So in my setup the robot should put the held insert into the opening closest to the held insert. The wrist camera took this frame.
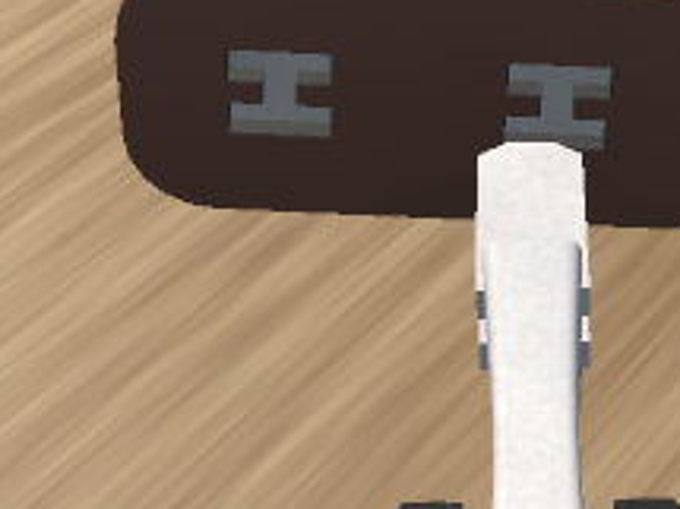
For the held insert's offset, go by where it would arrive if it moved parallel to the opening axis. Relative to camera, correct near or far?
Near
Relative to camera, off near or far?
Far
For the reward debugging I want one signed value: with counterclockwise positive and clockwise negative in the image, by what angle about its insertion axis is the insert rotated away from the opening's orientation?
5°
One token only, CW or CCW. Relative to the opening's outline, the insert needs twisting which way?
CW
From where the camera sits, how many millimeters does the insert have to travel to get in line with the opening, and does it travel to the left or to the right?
2.8 mm, to the right
